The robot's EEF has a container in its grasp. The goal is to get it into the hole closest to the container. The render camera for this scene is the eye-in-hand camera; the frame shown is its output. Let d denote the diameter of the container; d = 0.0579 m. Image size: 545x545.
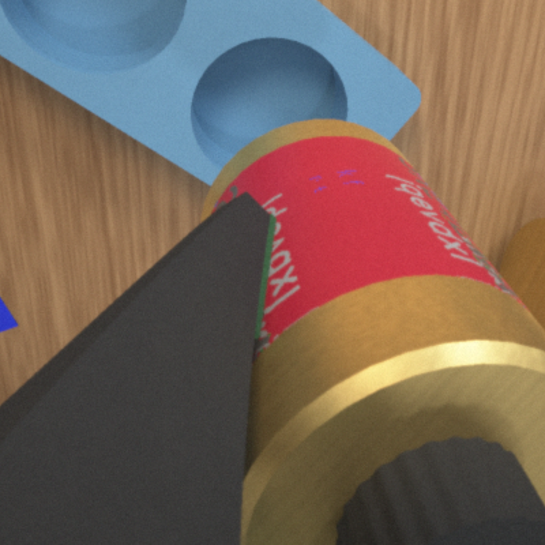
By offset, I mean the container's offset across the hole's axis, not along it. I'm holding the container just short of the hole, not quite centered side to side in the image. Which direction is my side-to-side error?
Rightward.
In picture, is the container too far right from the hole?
Yes
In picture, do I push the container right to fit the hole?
No
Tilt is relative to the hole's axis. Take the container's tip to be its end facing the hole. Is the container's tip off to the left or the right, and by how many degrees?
The left, 2°
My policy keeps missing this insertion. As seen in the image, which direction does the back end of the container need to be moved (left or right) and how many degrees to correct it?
Left, 2 degrees
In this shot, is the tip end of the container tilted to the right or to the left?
It's tilted to the left.
